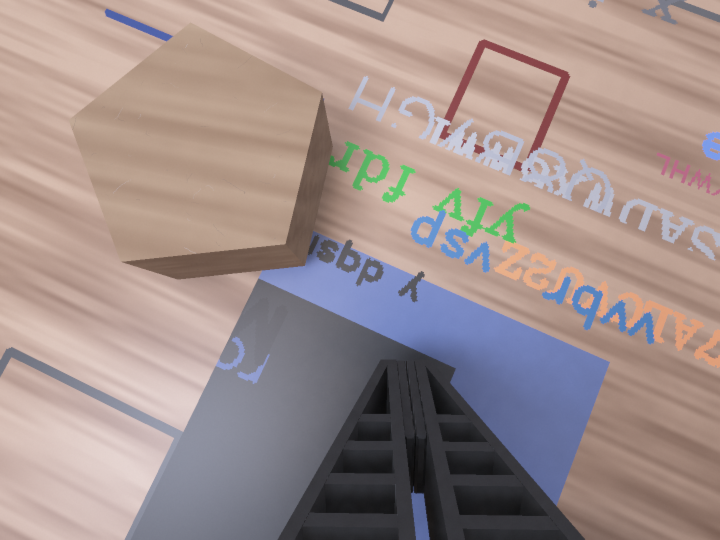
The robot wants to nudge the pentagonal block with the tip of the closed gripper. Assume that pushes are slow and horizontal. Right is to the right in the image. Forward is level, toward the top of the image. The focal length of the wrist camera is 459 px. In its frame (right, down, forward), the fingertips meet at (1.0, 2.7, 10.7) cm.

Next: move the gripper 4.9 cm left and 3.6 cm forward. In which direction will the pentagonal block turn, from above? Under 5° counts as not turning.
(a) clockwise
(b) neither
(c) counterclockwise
a

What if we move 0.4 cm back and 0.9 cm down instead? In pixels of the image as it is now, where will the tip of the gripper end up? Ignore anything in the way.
(402, 396)

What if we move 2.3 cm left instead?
(306, 384)
